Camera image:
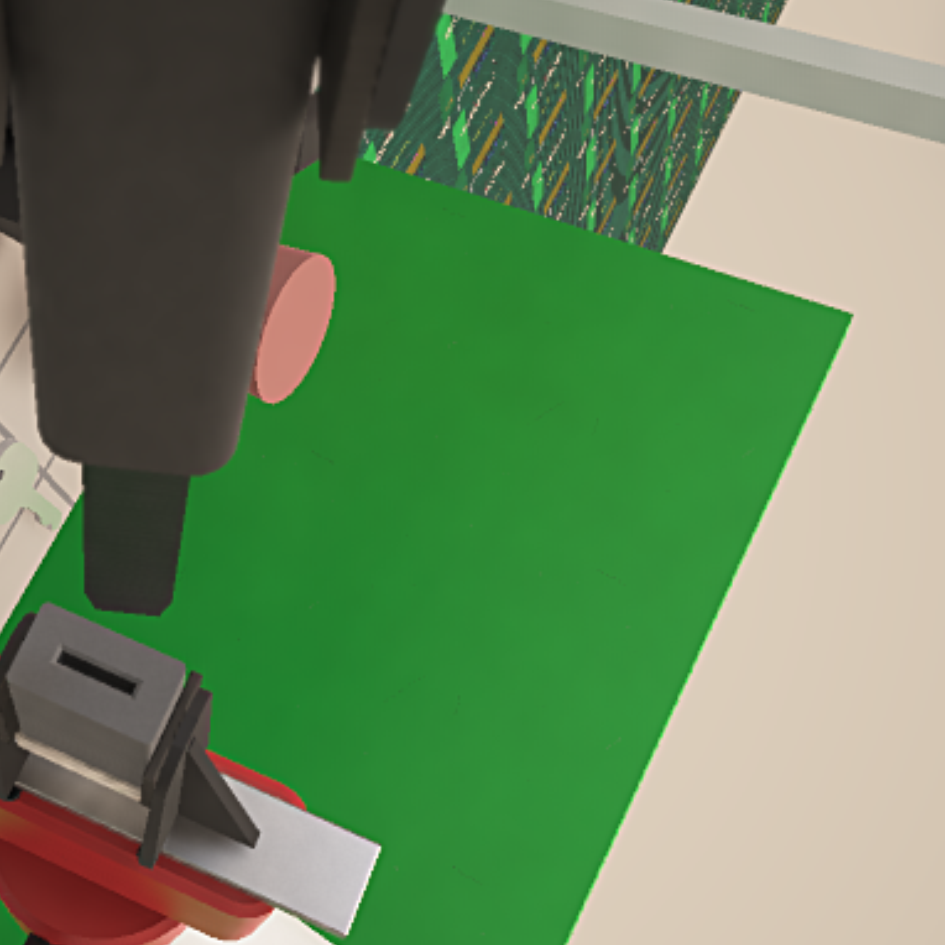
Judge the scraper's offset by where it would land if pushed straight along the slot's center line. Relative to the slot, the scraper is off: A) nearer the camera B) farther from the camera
B

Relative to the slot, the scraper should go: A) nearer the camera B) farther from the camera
A

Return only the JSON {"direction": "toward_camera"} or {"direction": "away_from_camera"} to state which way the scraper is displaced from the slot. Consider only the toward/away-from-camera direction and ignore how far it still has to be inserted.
{"direction": "away_from_camera"}

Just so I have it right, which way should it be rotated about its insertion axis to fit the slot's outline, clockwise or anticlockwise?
Clockwise

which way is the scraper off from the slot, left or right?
right

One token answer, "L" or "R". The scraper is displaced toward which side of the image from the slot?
R

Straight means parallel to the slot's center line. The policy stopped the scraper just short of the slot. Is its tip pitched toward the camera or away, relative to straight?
Its tip is pitched toward the camera.
